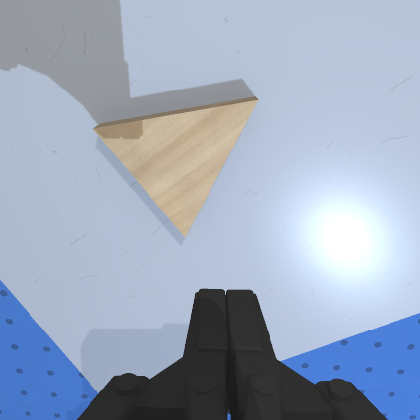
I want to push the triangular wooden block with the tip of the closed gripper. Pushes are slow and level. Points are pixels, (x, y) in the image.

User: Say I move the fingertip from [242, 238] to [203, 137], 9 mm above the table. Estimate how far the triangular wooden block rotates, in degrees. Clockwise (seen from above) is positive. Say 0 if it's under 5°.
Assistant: -25
